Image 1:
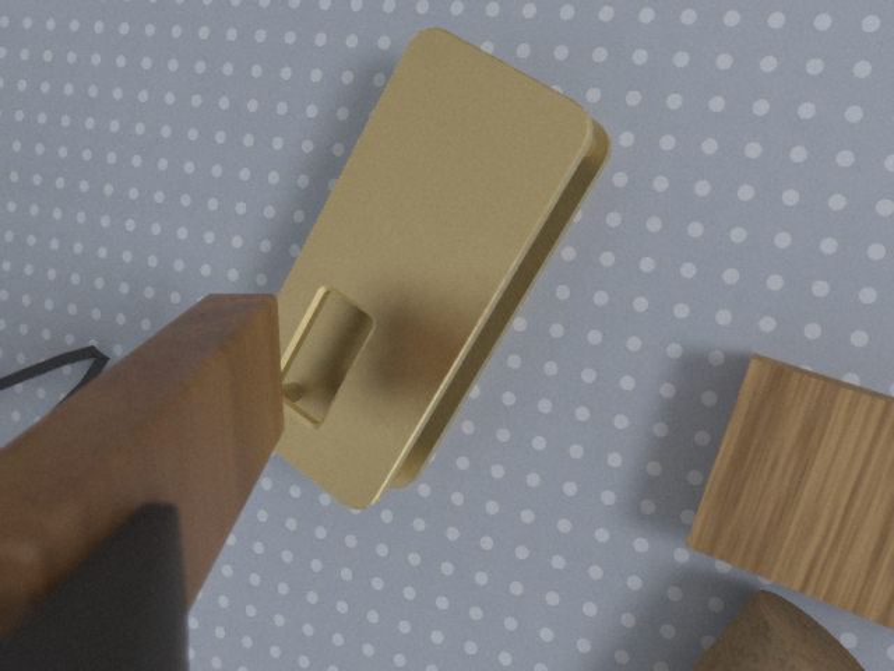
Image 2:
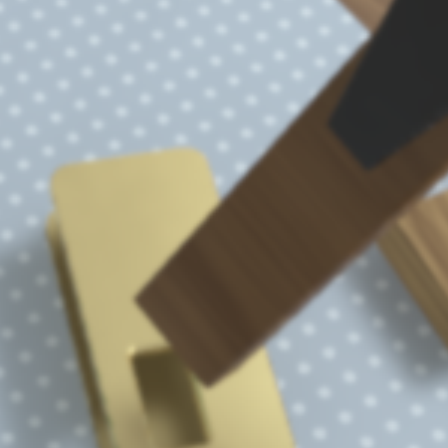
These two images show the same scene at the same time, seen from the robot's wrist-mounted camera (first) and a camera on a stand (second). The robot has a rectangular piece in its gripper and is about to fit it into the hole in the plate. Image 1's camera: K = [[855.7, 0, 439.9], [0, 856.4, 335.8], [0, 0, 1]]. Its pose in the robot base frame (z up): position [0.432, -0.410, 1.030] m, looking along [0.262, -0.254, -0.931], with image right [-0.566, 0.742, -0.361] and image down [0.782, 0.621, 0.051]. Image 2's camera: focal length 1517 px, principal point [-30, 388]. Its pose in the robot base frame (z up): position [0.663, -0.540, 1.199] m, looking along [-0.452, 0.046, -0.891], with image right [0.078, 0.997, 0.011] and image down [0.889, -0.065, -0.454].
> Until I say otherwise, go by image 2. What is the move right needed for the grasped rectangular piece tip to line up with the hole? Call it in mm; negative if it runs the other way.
1

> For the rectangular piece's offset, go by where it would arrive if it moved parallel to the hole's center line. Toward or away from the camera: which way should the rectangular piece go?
Toward the camera

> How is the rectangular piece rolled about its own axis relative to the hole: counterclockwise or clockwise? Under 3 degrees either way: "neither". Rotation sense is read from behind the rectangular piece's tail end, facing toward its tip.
Counterclockwise

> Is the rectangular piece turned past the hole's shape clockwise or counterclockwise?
counterclockwise

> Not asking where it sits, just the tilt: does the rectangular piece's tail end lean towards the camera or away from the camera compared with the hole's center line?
Away

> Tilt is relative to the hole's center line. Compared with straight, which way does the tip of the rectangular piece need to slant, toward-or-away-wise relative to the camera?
Away from the camera

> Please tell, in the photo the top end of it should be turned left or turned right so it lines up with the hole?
left
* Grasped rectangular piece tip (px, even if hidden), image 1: [245, 364]
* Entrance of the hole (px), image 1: [319, 357]
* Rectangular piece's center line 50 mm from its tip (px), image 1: [157, 474]
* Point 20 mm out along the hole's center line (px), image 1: [269, 365]
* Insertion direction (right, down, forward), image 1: [0.36, -0.05, 0.93]
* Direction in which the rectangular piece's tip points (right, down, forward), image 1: [0.01, -0.25, 0.97]
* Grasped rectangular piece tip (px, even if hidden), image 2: [184, 335]
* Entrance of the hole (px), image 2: [169, 395]
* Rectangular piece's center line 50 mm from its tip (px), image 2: [309, 208]
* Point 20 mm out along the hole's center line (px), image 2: [180, 356]
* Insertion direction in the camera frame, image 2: [-0.01, 0.45, 0.89]
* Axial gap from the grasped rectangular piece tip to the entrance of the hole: 29 mm
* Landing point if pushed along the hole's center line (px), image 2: [168, 391]
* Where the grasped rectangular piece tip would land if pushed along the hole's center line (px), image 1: [321, 354]
